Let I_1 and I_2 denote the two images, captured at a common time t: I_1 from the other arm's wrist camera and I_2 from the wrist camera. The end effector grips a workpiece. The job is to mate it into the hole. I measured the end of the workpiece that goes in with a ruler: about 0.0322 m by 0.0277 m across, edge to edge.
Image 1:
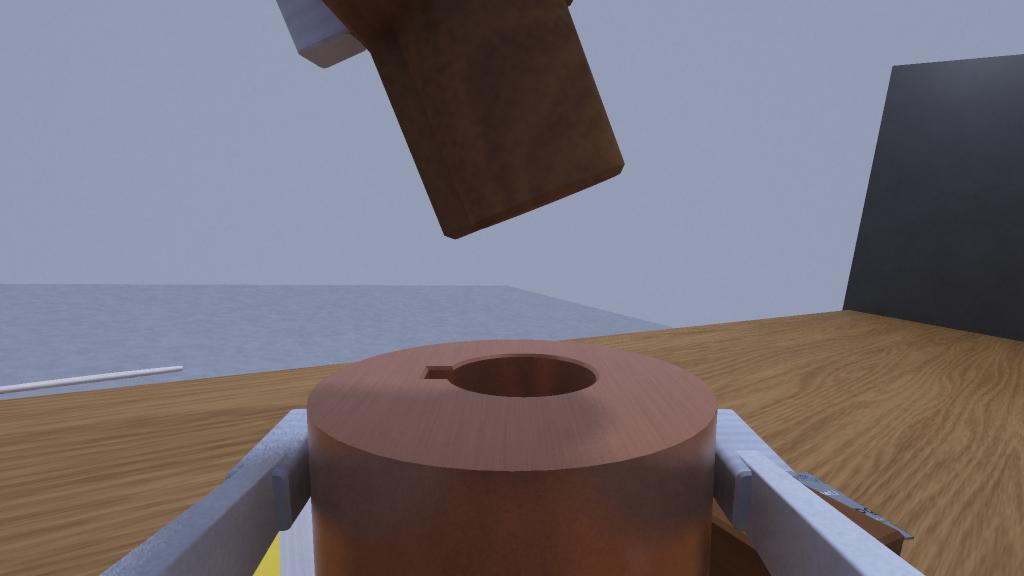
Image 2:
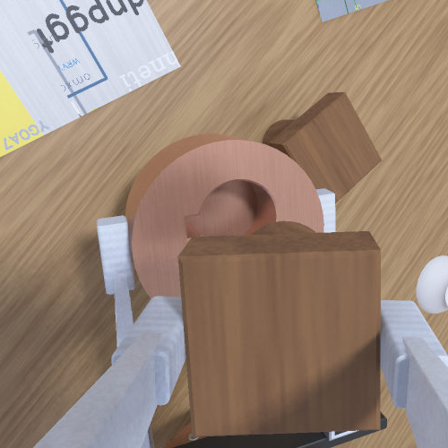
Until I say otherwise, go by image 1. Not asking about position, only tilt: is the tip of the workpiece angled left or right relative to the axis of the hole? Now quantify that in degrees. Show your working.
Tip at (549, 202)
30 mm back along its center line: (483, 30)
If it were straight, that would be at (550, 16)
The difference has a component of 67.0 px left
At about 6.1 px/mm, that's 67.0 / 6.1 = 11.0 mm
Its rear end leans asin(11.0 / 30) = 22° that way, so its tip points right
=> Right, 22°
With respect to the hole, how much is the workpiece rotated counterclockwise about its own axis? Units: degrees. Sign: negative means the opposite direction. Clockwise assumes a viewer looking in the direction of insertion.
-1
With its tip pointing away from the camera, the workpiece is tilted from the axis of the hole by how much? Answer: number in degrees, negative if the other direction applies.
0
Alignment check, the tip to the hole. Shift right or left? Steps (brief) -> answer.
Tip at (549, 202), hole at (522, 372)
Gap along the axis ≈ 31.9 mm
Pushed straight in, it lands at (547, 383)
Its miss has a component of 25.3 px right
Scale that way ≈ 5.43 px/mm
Offset = 25.3 / 5.43 = 4.7 mm
=> Left
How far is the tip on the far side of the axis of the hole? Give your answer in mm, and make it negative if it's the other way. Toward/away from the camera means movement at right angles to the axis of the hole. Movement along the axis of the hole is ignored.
-7.0
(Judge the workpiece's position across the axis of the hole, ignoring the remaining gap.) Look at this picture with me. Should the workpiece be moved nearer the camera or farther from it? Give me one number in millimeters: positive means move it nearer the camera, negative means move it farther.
-7.0 mm
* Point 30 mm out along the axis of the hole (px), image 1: (522, 213)
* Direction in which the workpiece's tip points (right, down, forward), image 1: [0.37, 0.93, 0.10]
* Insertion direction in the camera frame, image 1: [0.00, 0.99, 0.13]
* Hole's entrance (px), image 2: (239, 220)
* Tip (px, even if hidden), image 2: (284, 265)
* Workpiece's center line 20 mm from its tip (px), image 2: (284, 290)
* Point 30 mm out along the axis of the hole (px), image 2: (267, 242)
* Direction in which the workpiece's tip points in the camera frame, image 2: [-0.02, -0.19, 0.98]
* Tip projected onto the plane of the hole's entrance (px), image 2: (252, 238)
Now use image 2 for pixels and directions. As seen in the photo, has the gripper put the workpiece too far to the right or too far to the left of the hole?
It has put it too far to the right.
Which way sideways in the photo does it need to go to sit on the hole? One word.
left
